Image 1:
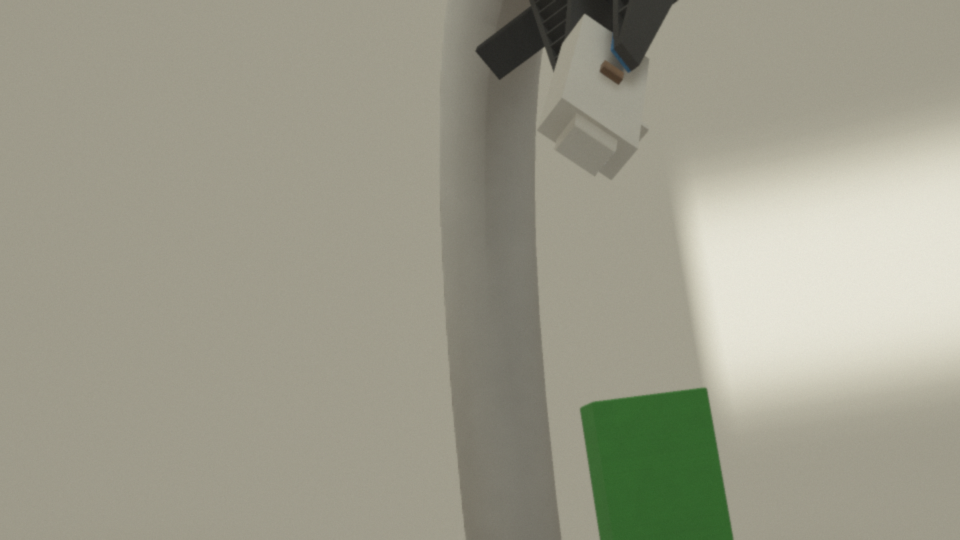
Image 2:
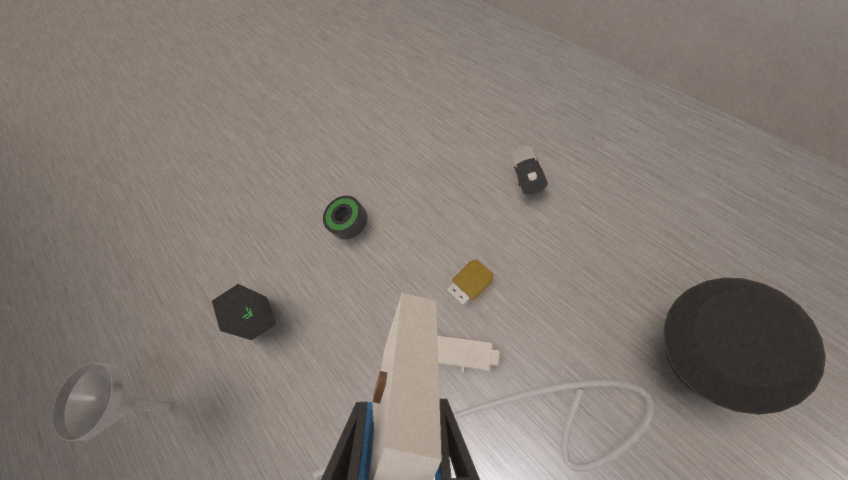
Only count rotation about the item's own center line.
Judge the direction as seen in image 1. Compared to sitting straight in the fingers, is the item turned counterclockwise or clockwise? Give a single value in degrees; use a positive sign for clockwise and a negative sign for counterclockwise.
-17
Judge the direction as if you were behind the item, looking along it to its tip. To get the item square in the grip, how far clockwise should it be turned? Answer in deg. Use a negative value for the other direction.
-17
